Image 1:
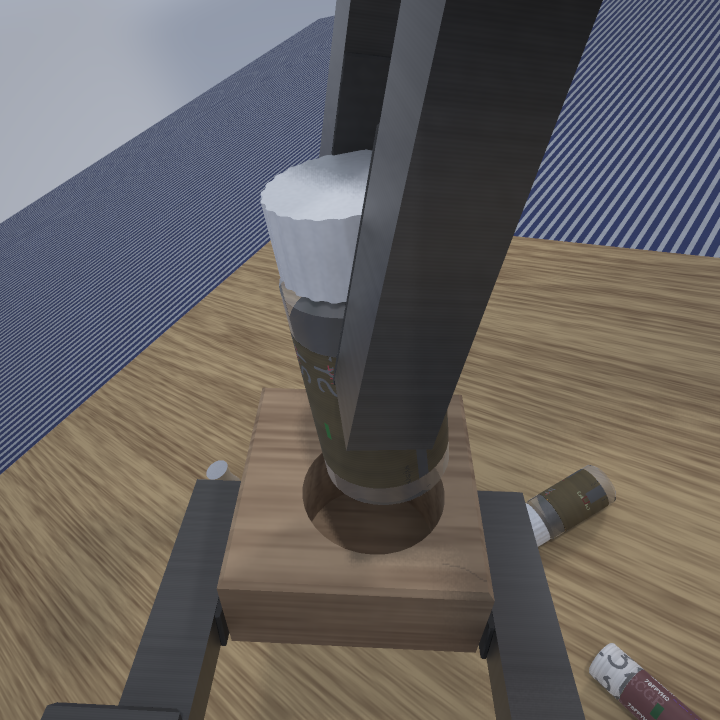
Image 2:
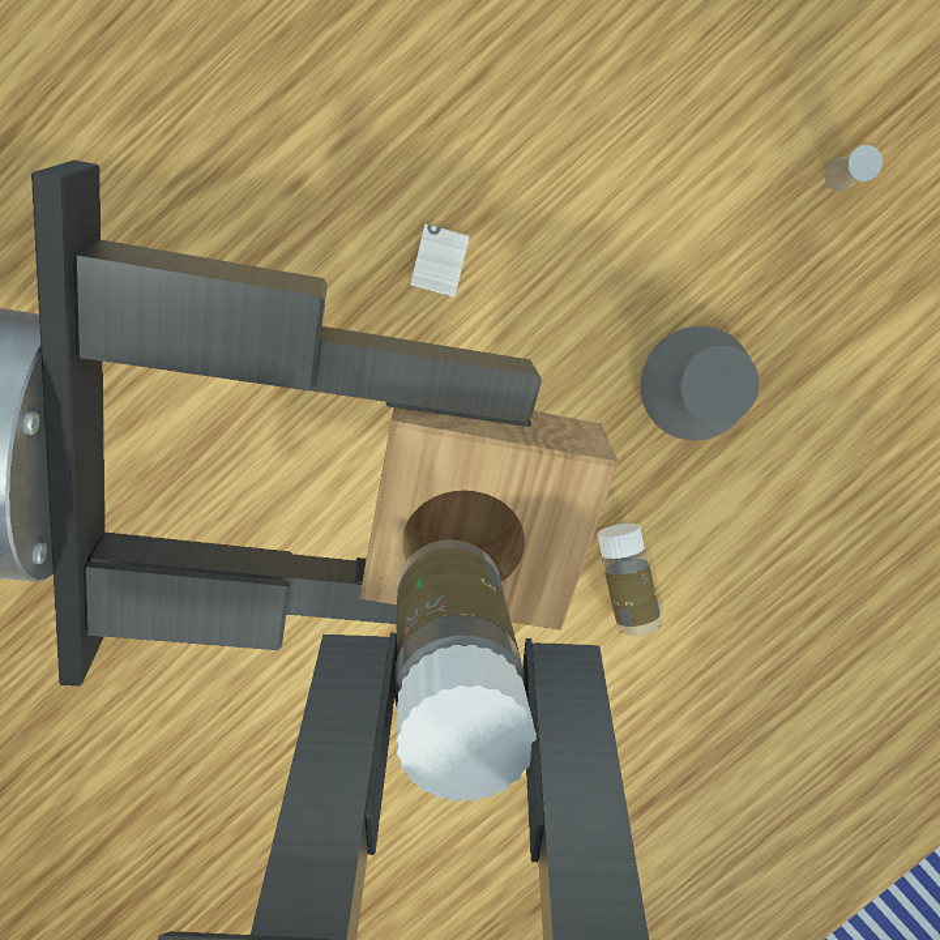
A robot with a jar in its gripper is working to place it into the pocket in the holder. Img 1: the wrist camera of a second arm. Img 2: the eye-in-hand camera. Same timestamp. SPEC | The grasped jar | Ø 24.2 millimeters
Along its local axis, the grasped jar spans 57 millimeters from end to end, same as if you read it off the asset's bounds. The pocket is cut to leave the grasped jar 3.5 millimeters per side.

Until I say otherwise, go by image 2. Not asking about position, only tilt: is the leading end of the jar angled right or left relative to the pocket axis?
Left
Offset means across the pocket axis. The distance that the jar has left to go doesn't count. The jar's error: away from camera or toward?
Away from the camera.
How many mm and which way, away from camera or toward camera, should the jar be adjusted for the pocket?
2 mm toward the camera.
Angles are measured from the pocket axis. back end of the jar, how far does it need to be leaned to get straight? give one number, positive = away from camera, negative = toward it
+9°
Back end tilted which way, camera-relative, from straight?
Toward the camera.
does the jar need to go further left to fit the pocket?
no
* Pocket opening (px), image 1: (373, 489)
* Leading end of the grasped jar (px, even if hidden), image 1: (387, 460)
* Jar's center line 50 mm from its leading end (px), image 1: (351, 231)
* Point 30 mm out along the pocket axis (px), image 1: (379, 391)
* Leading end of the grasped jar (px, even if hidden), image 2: (448, 583)
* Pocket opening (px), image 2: (463, 543)
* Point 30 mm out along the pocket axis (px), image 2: (466, 619)
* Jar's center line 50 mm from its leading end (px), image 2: (463, 716)
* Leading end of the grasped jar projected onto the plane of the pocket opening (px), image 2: (448, 549)
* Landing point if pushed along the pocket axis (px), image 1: (384, 503)
